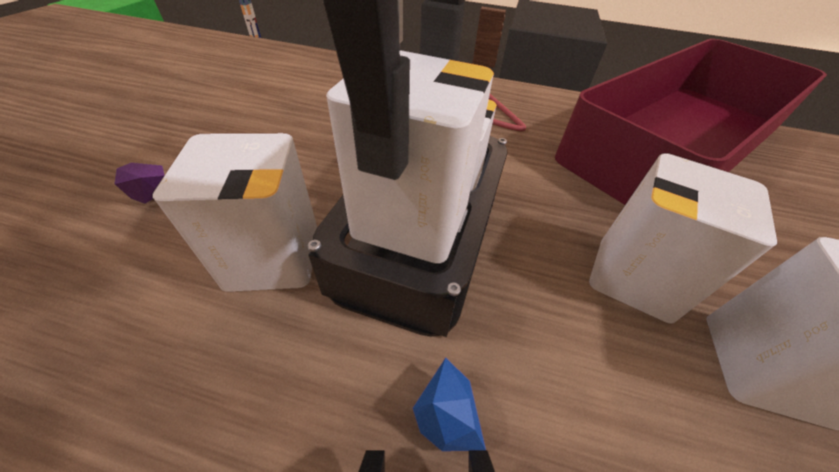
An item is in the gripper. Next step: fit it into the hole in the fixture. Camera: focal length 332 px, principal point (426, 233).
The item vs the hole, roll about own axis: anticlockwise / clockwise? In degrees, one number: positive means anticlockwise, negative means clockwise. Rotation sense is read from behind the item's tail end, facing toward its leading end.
0
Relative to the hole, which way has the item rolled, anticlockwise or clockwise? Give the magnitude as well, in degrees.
0 deg
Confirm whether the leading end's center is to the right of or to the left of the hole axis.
right
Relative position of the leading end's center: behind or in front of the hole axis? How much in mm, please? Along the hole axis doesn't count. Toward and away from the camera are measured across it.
1 mm behind
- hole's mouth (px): (409, 220)
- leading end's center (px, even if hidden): (412, 216)
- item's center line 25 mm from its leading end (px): (413, 177)
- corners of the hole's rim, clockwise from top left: (382, 177), (470, 200), (443, 274), (338, 242)
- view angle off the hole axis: 44 deg
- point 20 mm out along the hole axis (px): (410, 190)
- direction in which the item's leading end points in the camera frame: [-0.06, 0.67, 0.74]
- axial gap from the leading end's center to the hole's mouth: 2 mm
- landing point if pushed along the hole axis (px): (412, 219)
